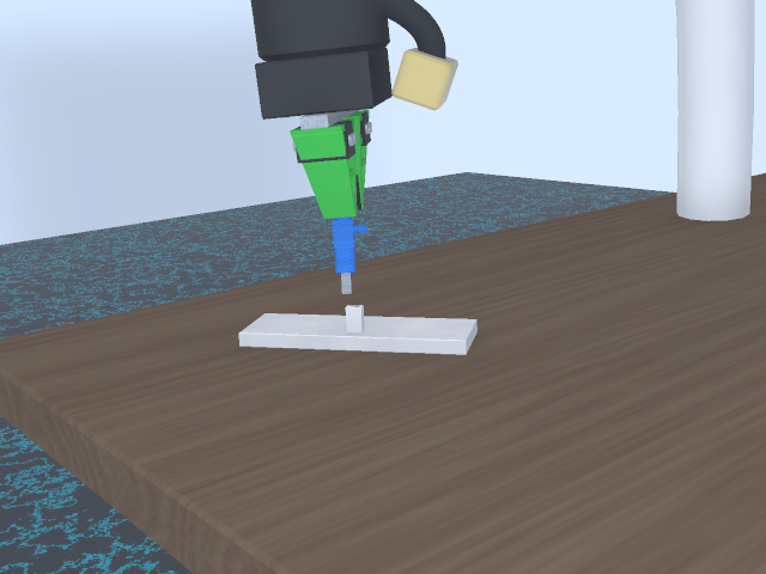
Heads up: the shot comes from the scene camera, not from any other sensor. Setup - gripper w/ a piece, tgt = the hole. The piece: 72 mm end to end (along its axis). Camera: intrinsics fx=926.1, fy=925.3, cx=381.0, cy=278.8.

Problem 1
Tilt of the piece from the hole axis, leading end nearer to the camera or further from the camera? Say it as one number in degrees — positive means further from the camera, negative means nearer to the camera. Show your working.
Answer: If it were straight, the piece would be seen about 76° from end-on
It's seen about 93° from end-on
Its back end leans 93 - 76 = 17° further from the camera, so its leading end points nearer to the camera
So: -17
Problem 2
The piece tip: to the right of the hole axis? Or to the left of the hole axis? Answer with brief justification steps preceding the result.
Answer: Leading end at [346, 294], hole at [354, 306]
Gap along the axis ≈ 7.3 mm
Pushed straight in, it lands at [347, 307]
Its miss has a component of 6.8 px to the left
Scale that way ≈ 1.89 px/mm
Offset = 6.8 / 1.89 = 3.6 mm
So: Left
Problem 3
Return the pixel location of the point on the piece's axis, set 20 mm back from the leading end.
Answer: [344, 256]
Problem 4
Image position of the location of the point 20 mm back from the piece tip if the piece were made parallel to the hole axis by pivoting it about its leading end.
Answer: [344, 257]
